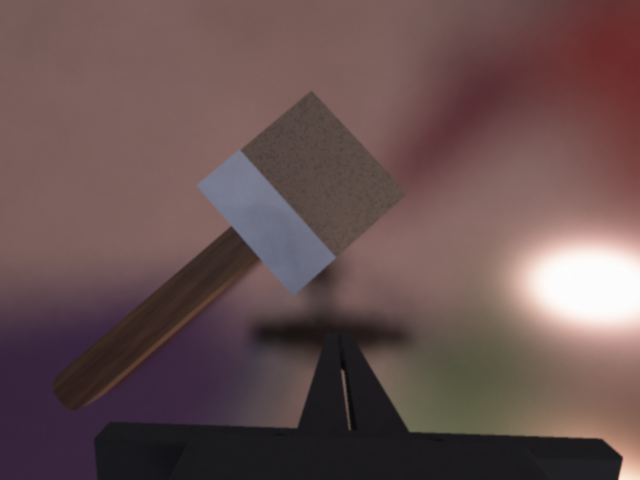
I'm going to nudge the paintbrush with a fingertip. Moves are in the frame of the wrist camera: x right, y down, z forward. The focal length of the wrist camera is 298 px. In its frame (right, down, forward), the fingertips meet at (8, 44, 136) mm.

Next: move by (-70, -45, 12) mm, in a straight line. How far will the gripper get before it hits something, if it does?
About 49 mm

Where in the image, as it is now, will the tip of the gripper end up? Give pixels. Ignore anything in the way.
(195, 238)

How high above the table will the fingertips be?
1 mm

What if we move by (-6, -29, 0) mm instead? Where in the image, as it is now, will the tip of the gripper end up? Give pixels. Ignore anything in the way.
(325, 272)

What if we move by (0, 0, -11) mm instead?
(339, 344)

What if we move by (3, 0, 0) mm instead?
(344, 336)

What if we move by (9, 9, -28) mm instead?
(367, 385)

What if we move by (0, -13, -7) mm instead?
(339, 312)

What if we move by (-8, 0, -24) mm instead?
(321, 356)
